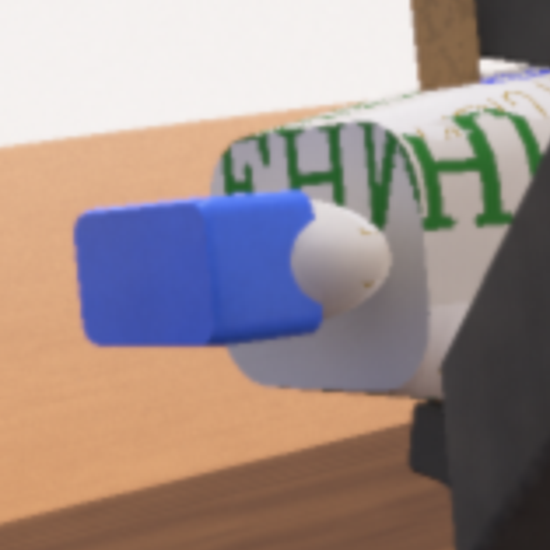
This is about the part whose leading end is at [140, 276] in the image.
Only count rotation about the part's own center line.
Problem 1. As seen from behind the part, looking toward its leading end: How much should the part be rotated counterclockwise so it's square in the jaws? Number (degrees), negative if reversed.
12
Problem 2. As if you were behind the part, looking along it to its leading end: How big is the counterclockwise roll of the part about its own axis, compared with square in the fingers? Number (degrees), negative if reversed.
-12
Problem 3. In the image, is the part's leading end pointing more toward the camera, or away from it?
toward
